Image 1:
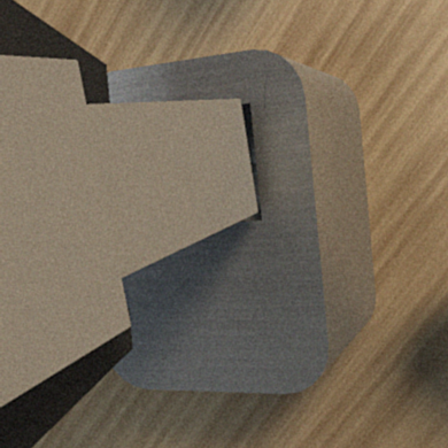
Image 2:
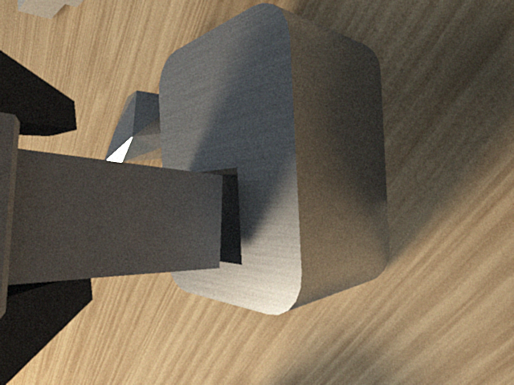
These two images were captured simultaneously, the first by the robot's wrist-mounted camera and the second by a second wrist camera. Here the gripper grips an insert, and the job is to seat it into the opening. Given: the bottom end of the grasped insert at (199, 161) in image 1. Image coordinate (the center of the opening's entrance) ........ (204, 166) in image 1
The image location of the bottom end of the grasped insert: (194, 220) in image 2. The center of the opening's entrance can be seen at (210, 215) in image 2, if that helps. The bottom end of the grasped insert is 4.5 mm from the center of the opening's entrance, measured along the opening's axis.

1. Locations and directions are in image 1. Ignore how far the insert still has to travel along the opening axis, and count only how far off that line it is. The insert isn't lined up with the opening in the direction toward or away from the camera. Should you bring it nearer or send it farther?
Farther

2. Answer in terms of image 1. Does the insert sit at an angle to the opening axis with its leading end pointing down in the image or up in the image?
up

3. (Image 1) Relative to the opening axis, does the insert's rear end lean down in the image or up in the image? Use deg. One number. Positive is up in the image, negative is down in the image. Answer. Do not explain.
-6
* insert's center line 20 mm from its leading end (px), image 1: (140, 175)
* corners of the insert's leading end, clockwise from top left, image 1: (141, 112), (240, 98), (258, 212), (161, 219)
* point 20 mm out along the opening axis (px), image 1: (147, 170)
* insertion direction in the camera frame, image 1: [0.27, -0.08, 0.96]
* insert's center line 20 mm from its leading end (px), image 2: (128, 219)
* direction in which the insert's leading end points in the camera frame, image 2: [0.73, 0.07, 0.68]
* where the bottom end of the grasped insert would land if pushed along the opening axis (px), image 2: (207, 219)
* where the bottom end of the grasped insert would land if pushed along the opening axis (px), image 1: (210, 161)

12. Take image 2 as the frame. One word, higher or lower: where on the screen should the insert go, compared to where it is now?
higher
